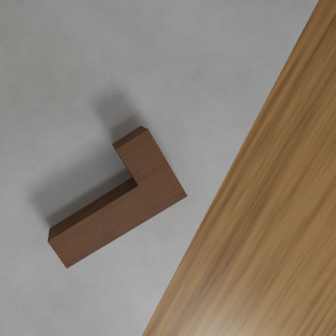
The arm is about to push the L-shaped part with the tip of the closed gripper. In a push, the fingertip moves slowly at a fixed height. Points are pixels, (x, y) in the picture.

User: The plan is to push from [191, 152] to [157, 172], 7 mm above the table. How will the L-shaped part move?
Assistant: It slides along with almost no turn.
